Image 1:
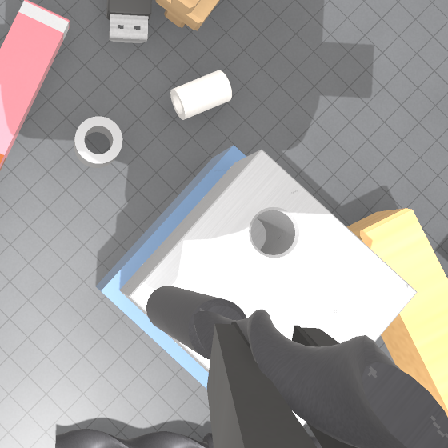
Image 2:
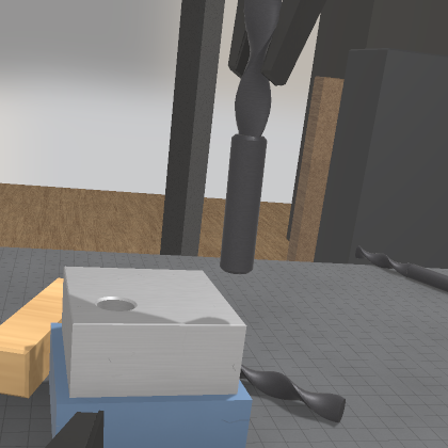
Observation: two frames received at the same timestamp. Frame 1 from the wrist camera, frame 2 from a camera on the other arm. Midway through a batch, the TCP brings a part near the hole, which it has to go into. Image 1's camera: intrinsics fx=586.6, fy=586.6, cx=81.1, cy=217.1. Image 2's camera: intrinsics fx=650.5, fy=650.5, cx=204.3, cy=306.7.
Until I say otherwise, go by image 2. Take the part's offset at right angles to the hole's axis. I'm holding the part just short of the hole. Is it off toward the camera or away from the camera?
It's off toward the camera.
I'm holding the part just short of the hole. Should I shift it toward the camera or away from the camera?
I should shift it away from the camera.
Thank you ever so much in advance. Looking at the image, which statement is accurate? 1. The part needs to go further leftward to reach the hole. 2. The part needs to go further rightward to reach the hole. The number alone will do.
1
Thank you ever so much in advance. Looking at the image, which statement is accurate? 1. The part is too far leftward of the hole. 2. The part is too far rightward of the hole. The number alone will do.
2
